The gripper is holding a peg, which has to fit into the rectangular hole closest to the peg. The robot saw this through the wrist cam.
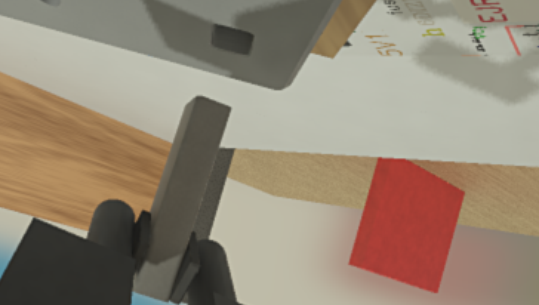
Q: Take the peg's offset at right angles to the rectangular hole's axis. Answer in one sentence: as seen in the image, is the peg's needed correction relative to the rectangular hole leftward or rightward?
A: Its needed correction is rightward.

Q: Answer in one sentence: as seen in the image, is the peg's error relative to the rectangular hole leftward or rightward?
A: Its error is leftward.

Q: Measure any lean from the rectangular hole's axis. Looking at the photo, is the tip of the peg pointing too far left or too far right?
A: It's pointing too far right.

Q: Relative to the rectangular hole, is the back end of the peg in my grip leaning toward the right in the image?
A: No

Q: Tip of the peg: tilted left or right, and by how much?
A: Right by 2°
